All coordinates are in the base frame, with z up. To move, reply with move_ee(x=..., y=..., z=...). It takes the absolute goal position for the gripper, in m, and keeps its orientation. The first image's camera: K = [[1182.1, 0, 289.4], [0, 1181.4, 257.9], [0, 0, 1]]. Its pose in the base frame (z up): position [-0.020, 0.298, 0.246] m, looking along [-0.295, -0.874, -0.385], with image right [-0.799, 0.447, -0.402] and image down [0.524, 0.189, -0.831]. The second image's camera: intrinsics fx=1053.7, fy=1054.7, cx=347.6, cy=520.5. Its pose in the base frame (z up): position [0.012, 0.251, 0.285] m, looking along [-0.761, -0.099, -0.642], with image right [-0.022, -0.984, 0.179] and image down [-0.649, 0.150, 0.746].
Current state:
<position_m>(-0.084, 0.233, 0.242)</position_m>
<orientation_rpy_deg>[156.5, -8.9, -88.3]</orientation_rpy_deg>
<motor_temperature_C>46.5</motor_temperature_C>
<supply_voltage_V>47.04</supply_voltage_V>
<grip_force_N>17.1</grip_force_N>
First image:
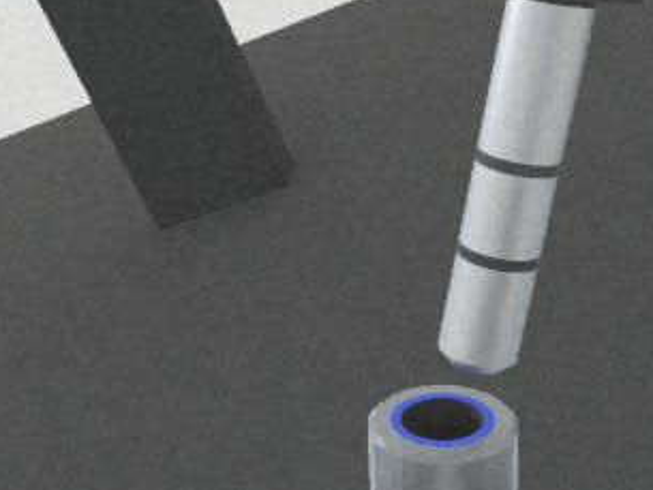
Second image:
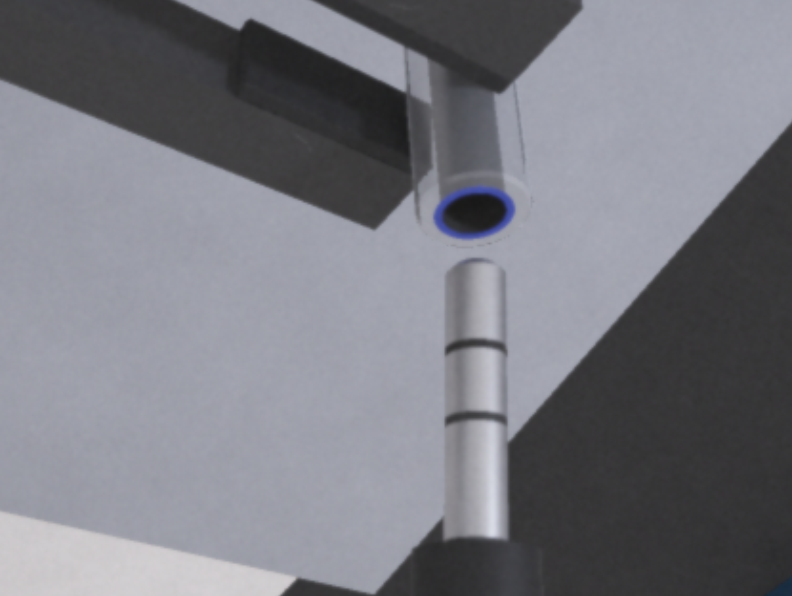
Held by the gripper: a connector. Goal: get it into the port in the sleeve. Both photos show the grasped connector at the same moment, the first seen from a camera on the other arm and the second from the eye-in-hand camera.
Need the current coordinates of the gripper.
(-0.084, 0.233, 0.242)
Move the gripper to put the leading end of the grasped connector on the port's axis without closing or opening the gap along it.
move_ee(x=-0.081, y=0.233, z=0.243)
